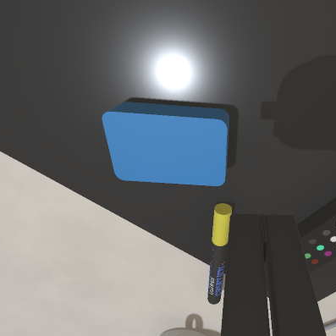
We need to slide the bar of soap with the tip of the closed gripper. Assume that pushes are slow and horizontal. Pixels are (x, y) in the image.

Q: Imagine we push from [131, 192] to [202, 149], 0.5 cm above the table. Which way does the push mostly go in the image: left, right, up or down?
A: right

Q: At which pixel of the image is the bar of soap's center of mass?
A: [172, 144]

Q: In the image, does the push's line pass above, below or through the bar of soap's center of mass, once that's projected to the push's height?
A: Below it

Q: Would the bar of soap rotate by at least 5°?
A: Yes.
